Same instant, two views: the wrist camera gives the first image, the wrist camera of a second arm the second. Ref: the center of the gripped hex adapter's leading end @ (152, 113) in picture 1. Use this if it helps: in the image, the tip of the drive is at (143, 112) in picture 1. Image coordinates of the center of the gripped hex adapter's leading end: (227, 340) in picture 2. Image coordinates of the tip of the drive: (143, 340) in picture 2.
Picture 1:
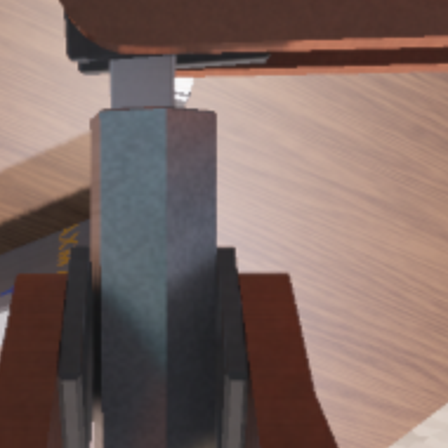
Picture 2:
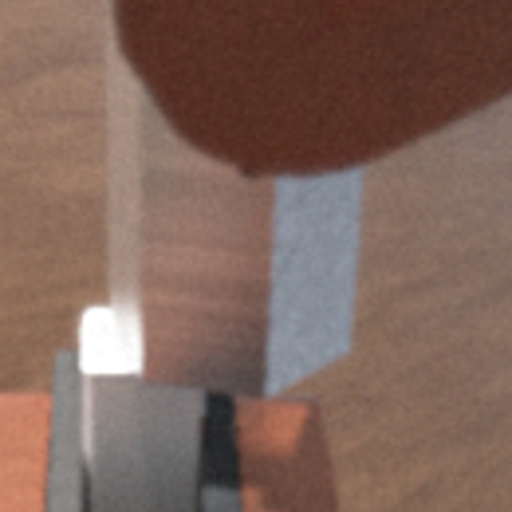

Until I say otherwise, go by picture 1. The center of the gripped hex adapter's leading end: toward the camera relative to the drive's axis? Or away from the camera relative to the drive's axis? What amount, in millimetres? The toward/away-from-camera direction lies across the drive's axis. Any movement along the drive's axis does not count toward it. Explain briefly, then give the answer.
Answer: Picture 1: leading end at (152, 113), drive at (143, 112)
Picture 2: leading end at (227, 340), drive at (143, 340)
Let g be the gap along the axis, d the offset away from picture 1's camera, and s the offset to the right in picture 1
s ≈ 0.8 mm
In picture 1 it looks 0.1 mm out along the axis: 0.99 g + 0.12 d = 0.1
In picture 2 it looks 4.5 mm across the axis (right is positive): -1.0 d - 0.07 s = 4.5
Solving: g = 0.7 mm, d = -4.6 mm
=> 4.6 mm toward
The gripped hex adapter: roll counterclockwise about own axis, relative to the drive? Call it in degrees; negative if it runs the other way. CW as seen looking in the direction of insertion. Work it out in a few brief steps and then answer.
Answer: Across its leading end, its midline runs from (94, 112) to (208, 114)
Matched to the drive, that would run from (94, 114) to (210, 112)
So it's rolled about 15° clockwise
=> -15
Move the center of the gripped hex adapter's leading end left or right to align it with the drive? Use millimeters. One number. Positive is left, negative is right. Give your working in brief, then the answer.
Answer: Leading end at (152, 113), drive at (143, 112)
Gap along the axis ≈ 0.7 mm
Pushed straight on, it lands at (152, 106)
Its miss has a component of 8.1 px right
Scale that way ≈ 9.95 px/mm
Offset = 8.1 / 9.95 = 0.8 mm
=> 0.8
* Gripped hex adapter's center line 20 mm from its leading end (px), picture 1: (152, 316)
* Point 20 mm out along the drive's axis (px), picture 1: (144, 307)
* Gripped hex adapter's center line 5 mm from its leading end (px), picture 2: (230, 256)
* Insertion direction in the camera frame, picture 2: [0.00, 0.81, 0.58]
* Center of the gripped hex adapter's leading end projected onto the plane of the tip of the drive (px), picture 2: (227, 351)
